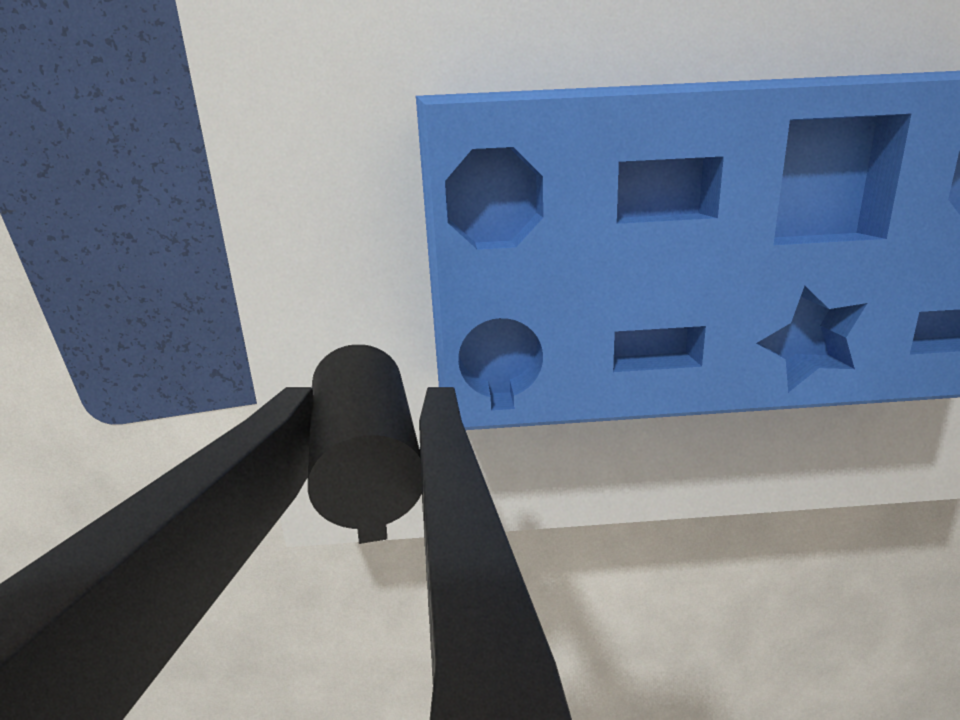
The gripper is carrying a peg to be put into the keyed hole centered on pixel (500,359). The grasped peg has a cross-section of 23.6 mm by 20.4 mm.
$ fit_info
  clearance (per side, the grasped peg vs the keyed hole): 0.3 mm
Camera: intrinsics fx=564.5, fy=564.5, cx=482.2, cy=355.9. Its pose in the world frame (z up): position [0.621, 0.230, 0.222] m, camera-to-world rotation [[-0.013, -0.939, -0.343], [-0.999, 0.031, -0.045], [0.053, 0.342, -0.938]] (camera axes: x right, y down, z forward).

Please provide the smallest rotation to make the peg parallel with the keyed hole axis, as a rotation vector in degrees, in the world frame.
[-11, 6, 0]
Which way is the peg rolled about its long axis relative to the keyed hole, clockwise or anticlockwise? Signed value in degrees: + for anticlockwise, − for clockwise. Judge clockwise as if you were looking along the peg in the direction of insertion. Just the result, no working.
-3
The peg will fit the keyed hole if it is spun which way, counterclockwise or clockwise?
counterclockwise
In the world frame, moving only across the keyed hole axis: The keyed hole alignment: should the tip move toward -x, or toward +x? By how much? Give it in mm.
2.3 mm +x
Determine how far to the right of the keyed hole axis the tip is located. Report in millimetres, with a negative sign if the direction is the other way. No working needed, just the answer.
-33.5
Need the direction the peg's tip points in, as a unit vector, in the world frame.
[0.11, 0.19, -0.98]
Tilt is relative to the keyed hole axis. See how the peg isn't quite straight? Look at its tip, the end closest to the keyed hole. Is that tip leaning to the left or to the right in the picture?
Left
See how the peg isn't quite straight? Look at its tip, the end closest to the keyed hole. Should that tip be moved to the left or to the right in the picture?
Right
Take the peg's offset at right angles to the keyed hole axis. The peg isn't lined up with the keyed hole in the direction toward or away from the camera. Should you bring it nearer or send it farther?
Nearer
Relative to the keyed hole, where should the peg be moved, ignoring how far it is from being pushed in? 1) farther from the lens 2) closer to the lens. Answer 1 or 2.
2
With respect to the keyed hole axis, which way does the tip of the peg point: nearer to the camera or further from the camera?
nearer
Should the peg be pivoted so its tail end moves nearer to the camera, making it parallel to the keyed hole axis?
yes
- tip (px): (357, 384)
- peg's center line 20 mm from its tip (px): (362, 431)
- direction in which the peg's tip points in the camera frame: [-0.24, -0.43, 0.87]
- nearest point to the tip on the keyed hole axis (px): (503, 370)
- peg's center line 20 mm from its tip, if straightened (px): (342, 422)
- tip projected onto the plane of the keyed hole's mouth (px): (362, 372)
